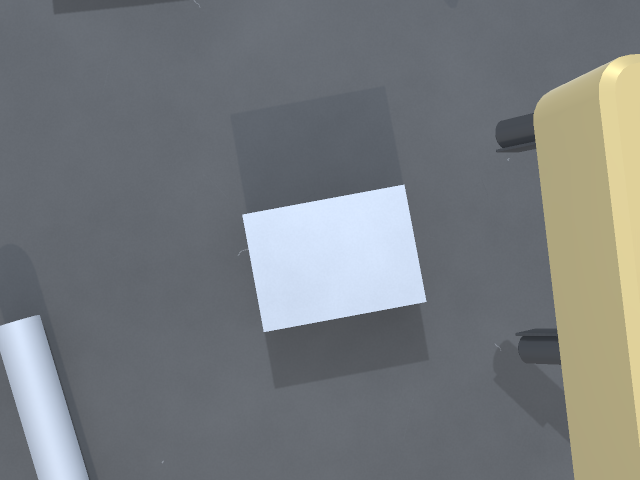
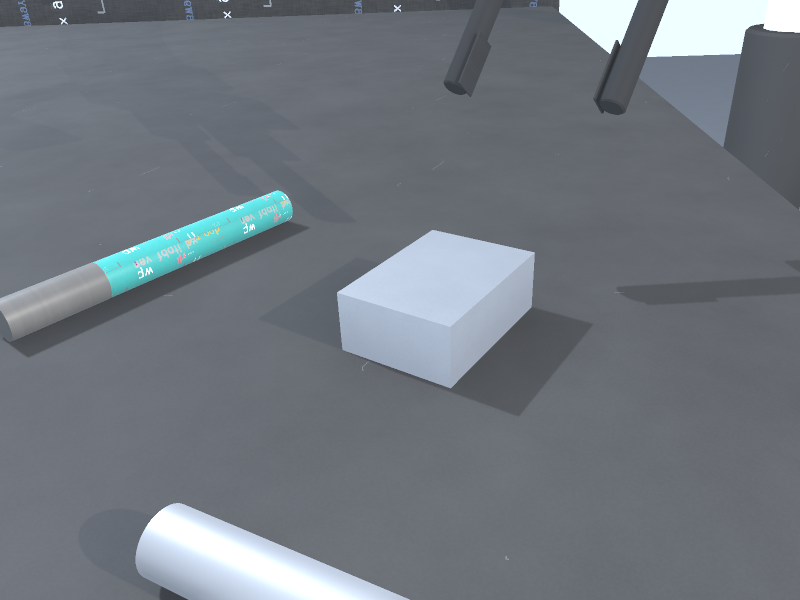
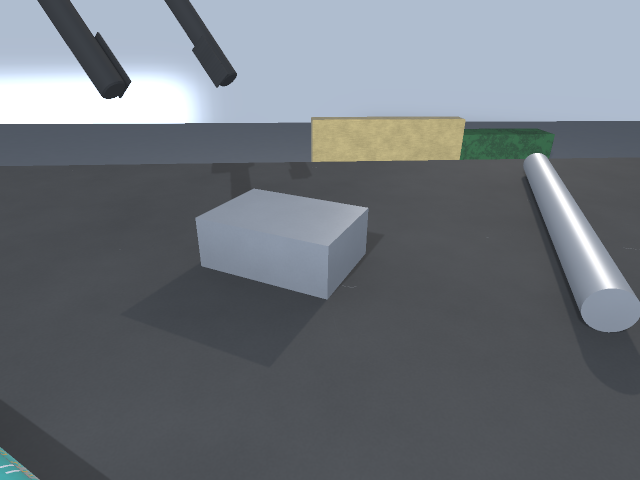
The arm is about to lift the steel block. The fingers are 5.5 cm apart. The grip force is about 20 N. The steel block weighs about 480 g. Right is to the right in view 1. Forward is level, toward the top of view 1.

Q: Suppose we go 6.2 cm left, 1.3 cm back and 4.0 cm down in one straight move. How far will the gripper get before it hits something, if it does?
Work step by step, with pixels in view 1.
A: Path of the gripper's tip: [516, 241] to [315, 279]
Height above the table: 7.2 cm to 3.2 cm
Nothing is in the way.
Answer: All the way
